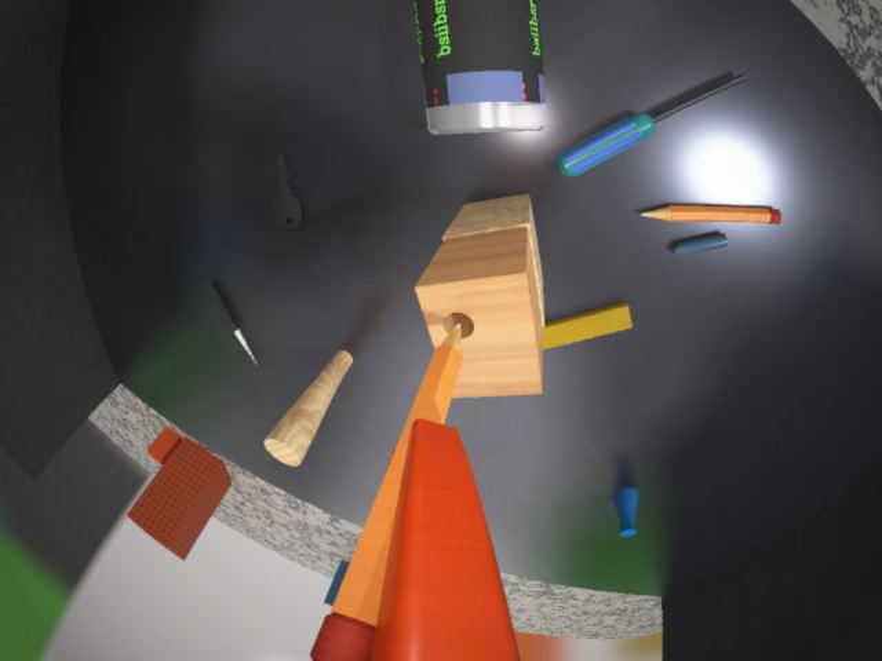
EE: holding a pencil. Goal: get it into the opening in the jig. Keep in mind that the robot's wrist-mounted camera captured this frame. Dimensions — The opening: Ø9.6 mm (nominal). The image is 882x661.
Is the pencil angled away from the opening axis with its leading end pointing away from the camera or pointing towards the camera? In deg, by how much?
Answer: 0°
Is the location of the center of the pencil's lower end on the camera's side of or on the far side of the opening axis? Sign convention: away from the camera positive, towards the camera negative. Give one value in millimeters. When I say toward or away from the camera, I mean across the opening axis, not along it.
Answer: -1
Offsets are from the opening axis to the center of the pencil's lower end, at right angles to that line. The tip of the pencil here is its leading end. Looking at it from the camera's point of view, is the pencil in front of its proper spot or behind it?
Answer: front
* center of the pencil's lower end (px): [458, 324]
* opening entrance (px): [458, 325]
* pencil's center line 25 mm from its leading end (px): [440, 380]
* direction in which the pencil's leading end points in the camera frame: [0.23, -0.56, 0.80]
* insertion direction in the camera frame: [0.23, -0.56, 0.80]
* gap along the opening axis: 1 mm
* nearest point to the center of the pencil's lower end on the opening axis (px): [458, 327]
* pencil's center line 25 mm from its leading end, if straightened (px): [440, 380]
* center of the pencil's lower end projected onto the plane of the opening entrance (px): [459, 322]
